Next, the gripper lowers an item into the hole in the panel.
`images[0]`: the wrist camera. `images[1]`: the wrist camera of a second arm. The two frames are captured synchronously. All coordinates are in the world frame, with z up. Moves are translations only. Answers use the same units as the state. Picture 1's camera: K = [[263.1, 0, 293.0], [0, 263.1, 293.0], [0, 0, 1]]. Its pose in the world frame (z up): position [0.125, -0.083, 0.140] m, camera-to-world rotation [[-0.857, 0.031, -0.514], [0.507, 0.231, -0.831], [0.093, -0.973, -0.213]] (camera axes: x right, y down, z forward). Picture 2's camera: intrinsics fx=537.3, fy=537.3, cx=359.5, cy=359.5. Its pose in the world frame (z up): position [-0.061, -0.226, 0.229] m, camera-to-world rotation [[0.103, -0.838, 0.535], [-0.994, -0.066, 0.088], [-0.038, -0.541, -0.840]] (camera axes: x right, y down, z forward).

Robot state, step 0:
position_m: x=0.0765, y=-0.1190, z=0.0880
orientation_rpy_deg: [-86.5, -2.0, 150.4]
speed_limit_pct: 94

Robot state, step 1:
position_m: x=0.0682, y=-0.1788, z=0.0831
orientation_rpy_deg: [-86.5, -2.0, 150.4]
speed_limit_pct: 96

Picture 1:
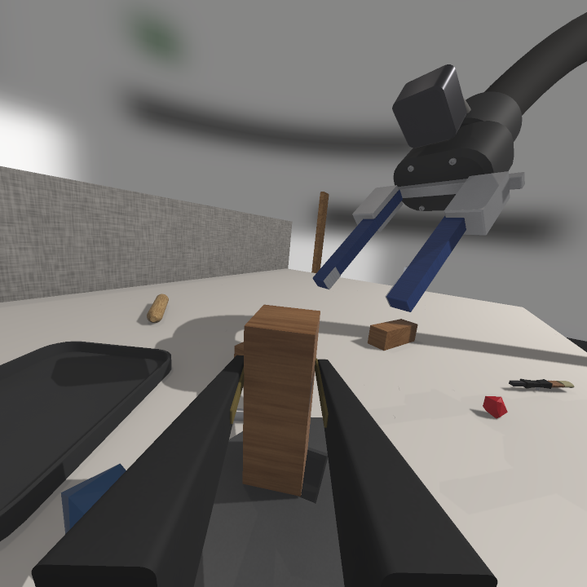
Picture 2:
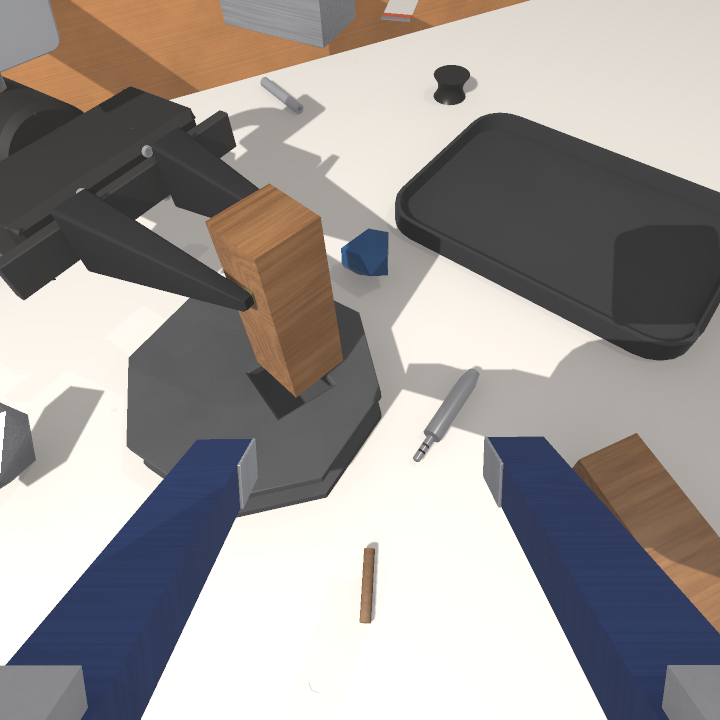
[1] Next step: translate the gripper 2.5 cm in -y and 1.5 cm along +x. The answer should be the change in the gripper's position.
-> x=0.0150, y=-0.0250, z=0.0000
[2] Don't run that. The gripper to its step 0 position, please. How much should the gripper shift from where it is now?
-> x=0.0083, y=0.0598, z=0.0049
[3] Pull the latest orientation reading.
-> [-86.5, -2.0, 150.4]
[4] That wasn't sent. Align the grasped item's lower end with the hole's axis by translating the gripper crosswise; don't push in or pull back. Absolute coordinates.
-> x=0.0600, y=-0.1755, z=0.0831
